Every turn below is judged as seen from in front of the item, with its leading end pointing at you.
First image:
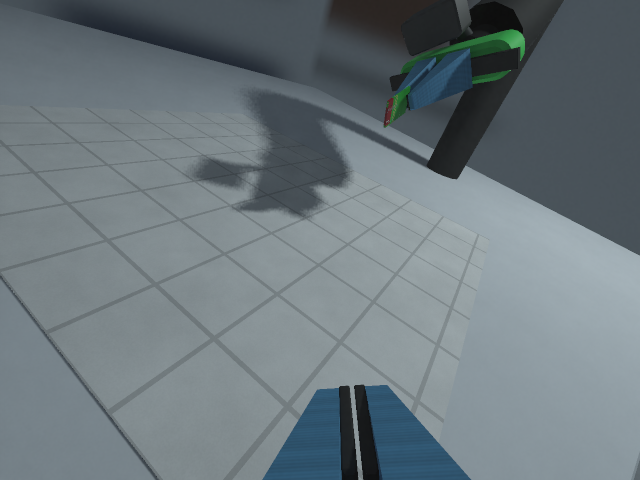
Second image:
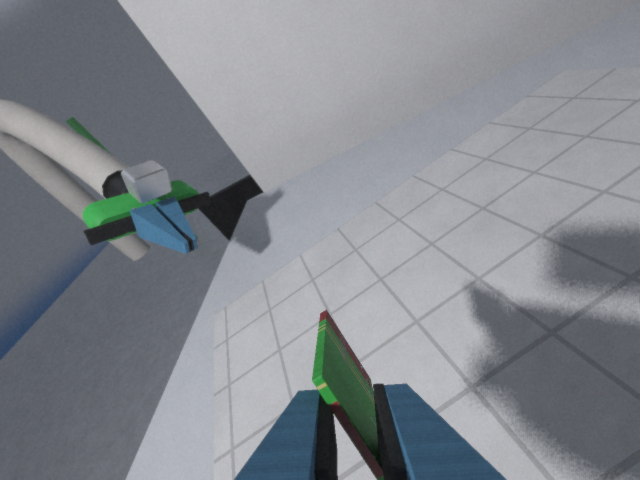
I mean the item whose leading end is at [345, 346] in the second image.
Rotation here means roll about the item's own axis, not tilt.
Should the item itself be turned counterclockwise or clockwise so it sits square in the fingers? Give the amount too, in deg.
Counterclockwise, 26°

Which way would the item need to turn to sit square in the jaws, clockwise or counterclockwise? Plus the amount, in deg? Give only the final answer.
Counterclockwise, 26°
